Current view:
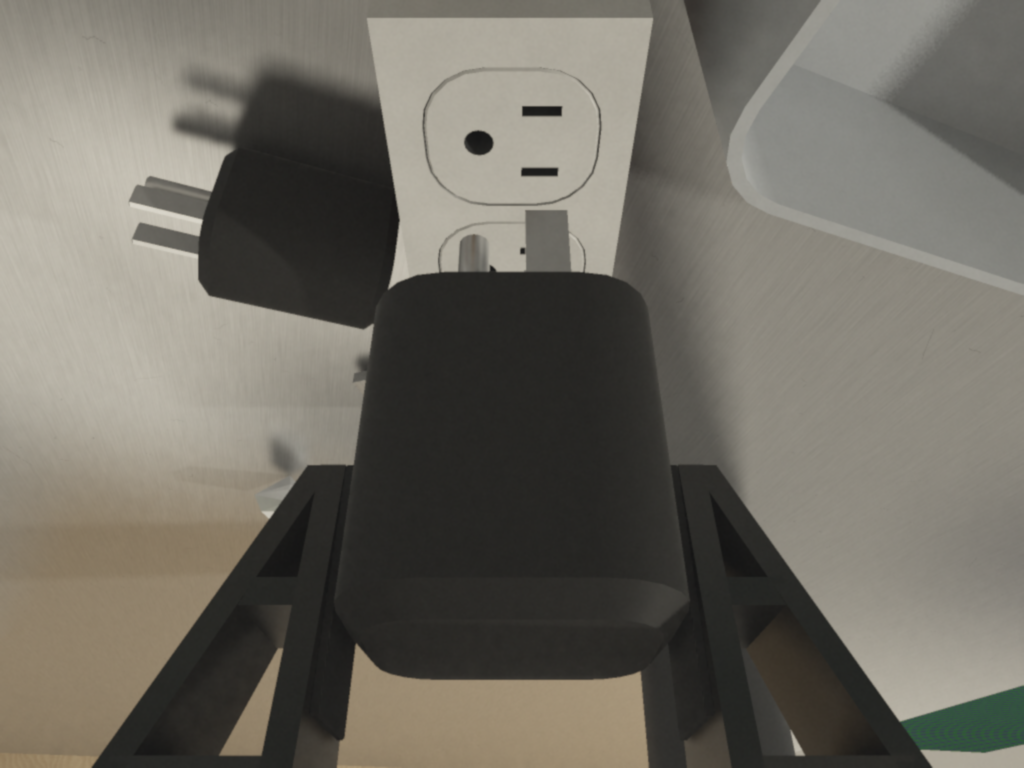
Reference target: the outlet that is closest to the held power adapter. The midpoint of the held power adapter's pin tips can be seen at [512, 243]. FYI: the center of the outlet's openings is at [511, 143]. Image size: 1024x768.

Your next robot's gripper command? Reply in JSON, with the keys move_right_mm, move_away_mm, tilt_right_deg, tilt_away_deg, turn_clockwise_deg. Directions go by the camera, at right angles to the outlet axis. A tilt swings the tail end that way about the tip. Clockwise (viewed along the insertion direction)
{"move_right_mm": 0.0, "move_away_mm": 0.0, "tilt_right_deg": 0, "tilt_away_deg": 0, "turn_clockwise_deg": 0}
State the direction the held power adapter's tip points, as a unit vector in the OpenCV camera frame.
[0.00, -0.81, 0.58]
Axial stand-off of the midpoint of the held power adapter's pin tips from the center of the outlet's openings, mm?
25 mm
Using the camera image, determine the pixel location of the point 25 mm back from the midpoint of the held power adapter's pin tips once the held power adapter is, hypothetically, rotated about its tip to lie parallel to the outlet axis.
[512, 371]
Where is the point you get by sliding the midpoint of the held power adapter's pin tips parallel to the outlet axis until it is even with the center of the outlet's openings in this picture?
[511, 143]
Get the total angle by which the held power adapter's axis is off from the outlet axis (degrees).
0
